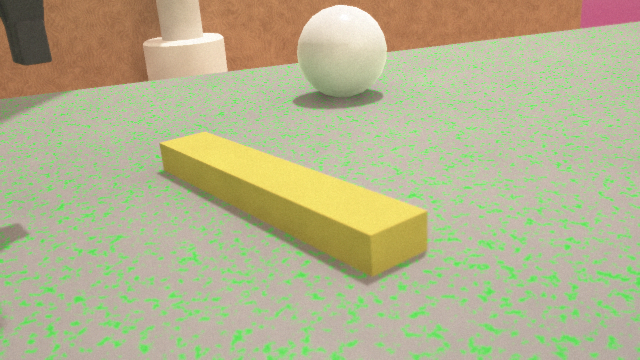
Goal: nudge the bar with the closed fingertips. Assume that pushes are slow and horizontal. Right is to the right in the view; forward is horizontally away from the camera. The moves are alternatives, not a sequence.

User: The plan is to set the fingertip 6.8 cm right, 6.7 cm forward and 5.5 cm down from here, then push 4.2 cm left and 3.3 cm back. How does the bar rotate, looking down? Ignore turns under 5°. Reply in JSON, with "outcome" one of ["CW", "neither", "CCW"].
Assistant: {"outcome": "CCW"}

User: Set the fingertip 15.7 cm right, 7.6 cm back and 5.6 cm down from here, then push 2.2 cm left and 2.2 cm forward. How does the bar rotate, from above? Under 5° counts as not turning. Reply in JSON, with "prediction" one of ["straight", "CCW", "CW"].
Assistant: {"prediction": "straight"}

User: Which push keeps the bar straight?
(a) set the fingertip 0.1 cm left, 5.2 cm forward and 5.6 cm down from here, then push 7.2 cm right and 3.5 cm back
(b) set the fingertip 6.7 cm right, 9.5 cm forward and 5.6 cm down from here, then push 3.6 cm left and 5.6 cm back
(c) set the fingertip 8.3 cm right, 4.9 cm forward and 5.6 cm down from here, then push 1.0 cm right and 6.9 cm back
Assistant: (c)

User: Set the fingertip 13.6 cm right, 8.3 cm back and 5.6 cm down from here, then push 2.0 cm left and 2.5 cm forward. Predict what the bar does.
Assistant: It slides along with almost no turn.

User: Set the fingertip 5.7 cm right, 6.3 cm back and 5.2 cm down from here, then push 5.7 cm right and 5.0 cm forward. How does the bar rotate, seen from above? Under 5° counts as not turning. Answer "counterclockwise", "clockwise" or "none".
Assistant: counterclockwise

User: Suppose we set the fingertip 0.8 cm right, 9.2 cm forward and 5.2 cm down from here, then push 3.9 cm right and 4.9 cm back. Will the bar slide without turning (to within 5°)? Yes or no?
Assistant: Yes

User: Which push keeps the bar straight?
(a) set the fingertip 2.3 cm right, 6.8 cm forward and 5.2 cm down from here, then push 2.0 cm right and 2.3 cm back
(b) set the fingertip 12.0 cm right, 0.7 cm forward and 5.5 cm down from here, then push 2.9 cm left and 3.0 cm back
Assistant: (a)
